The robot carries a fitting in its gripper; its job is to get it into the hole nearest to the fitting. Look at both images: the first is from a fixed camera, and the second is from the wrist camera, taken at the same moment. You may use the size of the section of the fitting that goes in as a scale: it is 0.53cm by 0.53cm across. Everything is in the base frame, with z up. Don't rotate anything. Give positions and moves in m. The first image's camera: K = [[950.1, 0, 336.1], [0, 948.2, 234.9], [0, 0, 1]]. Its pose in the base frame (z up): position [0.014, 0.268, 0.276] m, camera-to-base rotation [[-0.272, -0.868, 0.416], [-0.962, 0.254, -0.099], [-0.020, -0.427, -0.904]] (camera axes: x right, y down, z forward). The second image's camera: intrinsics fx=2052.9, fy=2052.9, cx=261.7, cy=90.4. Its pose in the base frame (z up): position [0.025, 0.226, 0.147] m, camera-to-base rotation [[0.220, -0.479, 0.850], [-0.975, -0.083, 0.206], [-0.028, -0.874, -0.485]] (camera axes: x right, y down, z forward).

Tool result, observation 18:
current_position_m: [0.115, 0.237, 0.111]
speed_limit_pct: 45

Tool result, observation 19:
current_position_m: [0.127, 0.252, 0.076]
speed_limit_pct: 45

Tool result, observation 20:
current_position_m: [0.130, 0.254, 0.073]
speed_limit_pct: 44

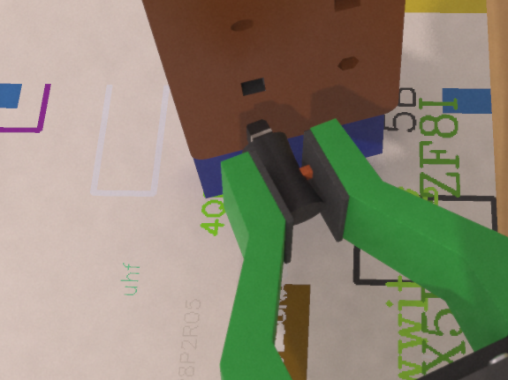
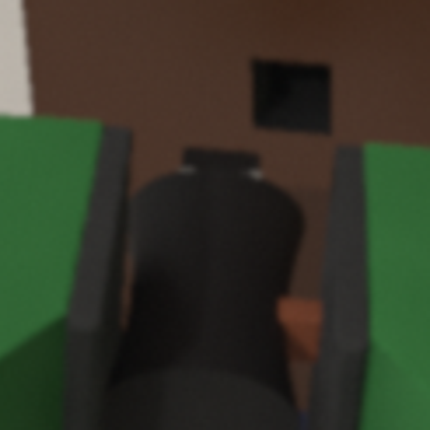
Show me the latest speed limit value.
44%
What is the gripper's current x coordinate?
0.130
